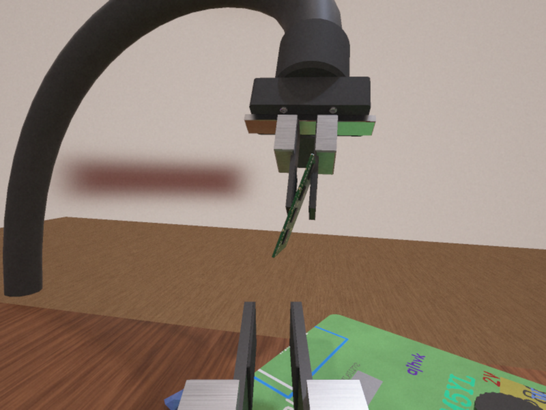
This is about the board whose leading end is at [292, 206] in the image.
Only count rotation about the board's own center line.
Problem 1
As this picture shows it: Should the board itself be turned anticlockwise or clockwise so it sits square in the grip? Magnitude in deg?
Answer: 18 degrees anticlockwise
